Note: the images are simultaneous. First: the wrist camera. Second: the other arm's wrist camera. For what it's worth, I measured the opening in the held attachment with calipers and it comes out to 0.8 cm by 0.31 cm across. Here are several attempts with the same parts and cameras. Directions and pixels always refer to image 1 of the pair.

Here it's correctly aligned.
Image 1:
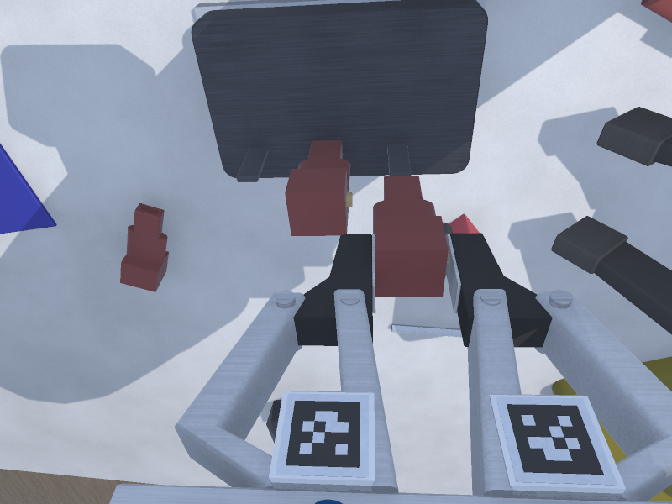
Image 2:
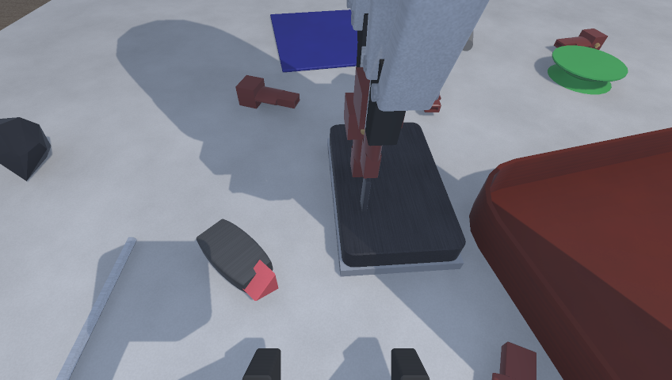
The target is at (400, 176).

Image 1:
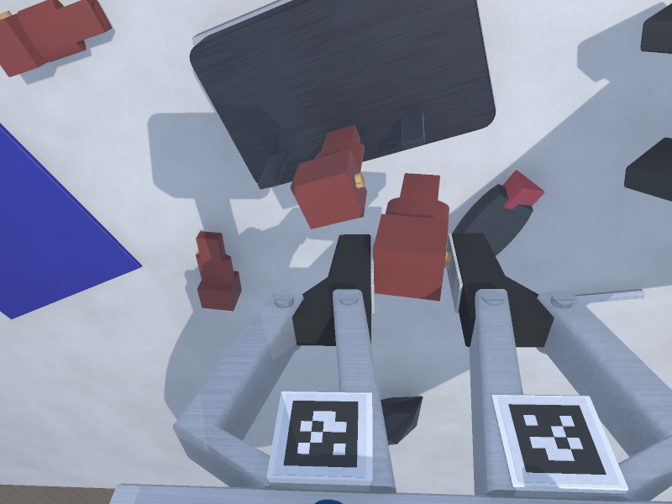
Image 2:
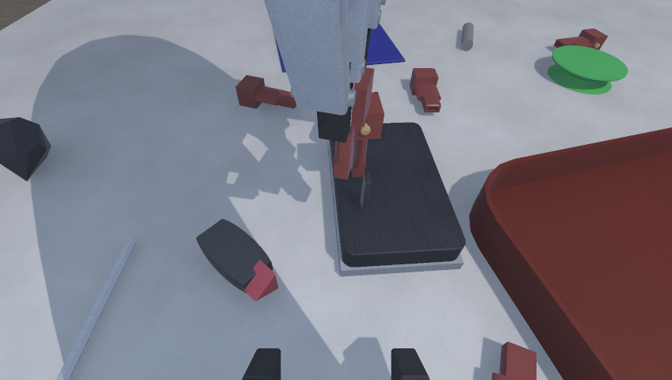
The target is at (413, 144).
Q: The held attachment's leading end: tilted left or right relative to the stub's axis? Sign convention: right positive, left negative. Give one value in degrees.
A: 6

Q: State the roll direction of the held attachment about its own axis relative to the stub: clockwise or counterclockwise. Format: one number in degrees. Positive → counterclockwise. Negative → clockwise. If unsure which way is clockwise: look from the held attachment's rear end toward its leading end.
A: -18

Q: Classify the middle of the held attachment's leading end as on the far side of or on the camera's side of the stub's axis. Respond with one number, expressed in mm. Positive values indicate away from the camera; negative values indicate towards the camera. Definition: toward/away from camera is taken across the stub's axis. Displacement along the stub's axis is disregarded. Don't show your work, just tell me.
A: 12

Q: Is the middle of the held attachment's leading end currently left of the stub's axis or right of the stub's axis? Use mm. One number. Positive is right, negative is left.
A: 3

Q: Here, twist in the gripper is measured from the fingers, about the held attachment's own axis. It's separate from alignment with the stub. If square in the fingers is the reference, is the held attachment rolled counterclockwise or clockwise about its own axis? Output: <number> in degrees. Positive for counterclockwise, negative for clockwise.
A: 0
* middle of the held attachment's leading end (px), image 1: (421, 182)

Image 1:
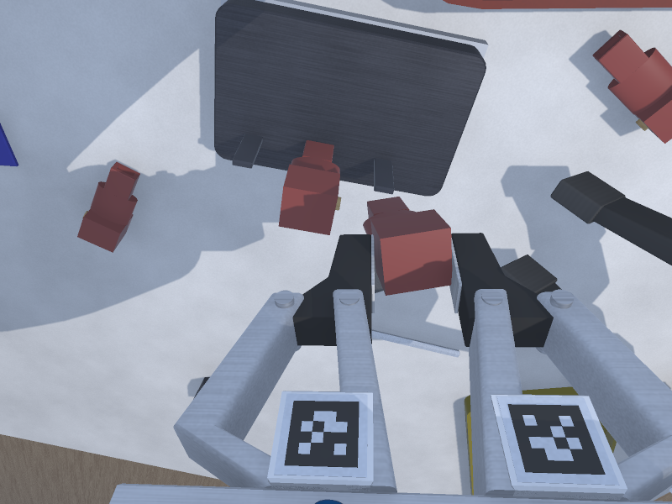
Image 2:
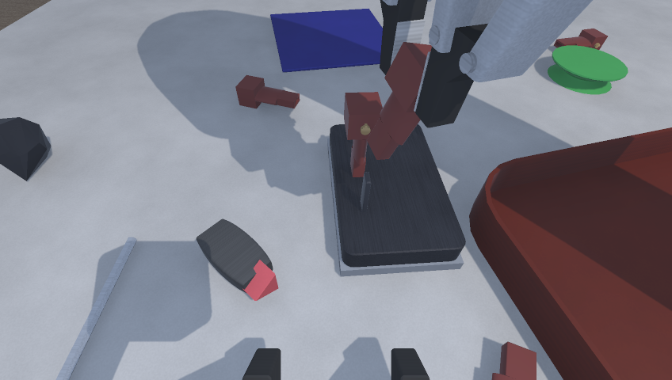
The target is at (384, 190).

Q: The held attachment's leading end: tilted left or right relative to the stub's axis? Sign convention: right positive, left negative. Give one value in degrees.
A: -10

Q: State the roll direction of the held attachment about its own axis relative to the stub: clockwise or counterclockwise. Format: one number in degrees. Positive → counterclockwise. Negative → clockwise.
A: 17

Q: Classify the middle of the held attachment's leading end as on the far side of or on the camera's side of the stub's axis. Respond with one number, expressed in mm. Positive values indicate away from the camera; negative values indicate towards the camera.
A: -3

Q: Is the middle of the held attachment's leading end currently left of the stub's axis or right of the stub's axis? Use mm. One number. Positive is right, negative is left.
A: 0

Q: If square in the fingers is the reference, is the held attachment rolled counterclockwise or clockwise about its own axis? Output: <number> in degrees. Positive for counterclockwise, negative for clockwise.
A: 5
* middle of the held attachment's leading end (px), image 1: (384, 207)

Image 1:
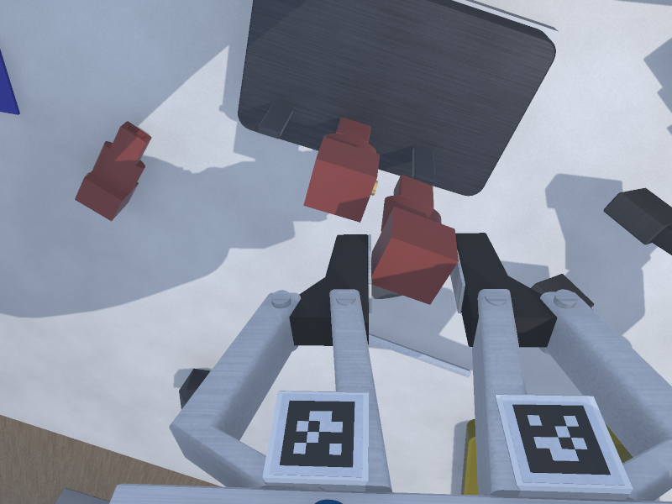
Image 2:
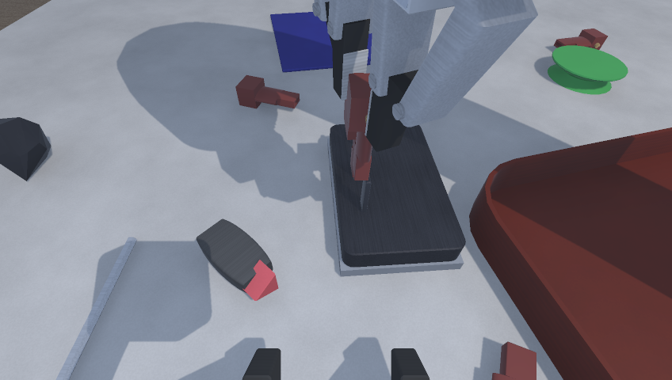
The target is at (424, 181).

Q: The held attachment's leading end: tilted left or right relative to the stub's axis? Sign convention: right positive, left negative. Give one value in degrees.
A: 1

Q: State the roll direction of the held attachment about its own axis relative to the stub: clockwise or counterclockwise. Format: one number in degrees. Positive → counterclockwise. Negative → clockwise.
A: -3

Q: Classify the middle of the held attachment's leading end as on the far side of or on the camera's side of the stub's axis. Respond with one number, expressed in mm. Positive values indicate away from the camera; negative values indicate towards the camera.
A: 2

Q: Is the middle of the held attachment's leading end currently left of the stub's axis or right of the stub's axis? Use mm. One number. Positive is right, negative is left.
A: -4

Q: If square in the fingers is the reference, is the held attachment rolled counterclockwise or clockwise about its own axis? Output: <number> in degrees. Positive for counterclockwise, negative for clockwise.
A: -22
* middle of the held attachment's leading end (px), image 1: (413, 187)
